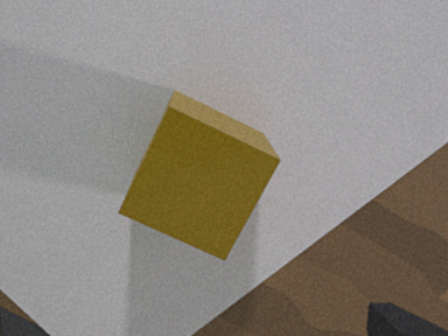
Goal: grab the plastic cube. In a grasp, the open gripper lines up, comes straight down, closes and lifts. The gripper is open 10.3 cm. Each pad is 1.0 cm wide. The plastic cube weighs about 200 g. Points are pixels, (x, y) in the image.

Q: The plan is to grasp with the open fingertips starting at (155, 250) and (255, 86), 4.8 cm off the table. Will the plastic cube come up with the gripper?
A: Yes
